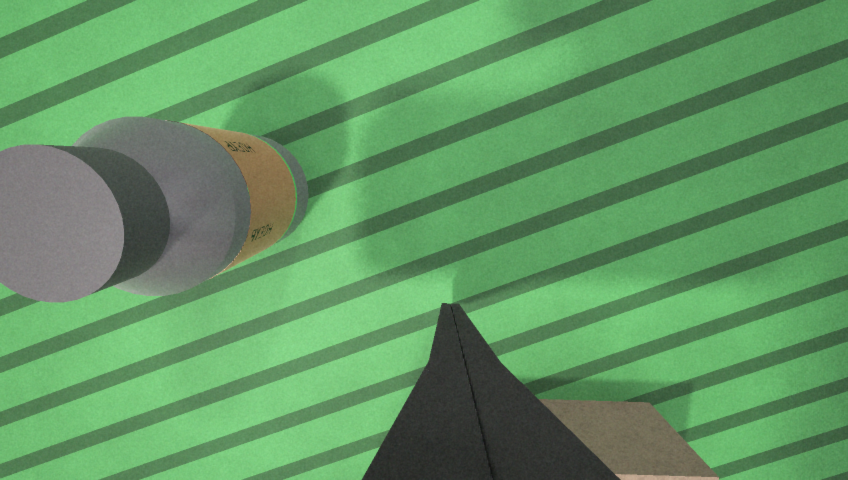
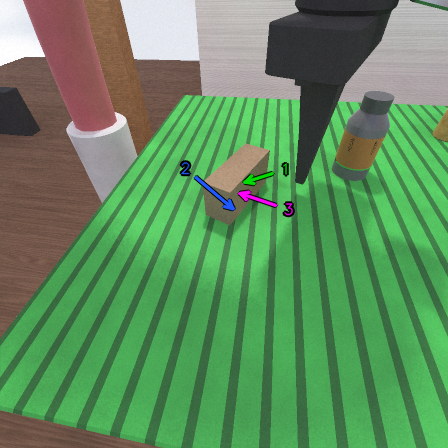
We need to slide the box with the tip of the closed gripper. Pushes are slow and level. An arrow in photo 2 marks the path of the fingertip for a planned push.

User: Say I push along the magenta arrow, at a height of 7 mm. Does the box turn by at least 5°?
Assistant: No.
